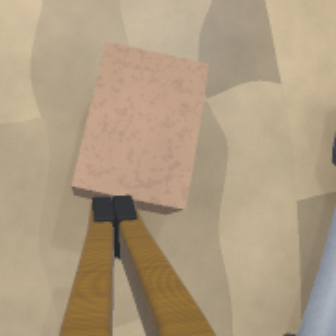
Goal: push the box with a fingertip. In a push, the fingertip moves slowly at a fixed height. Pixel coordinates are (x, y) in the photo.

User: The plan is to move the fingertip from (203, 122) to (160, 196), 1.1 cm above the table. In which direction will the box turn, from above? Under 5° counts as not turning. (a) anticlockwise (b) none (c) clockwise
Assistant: c
